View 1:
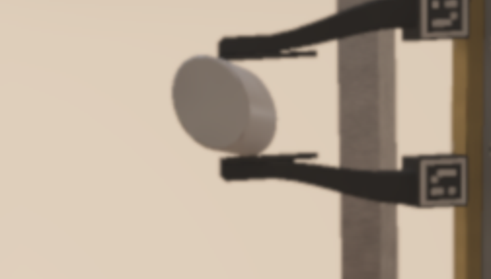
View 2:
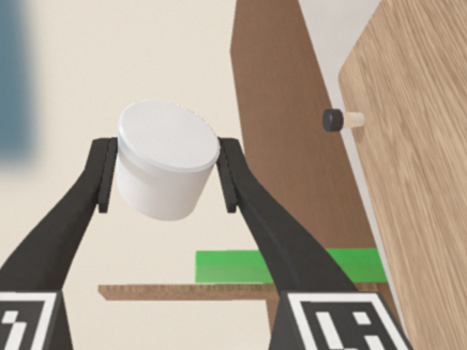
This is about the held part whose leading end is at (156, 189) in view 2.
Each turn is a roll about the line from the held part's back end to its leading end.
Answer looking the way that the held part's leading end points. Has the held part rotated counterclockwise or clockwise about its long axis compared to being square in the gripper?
clockwise

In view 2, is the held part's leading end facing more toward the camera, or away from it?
away
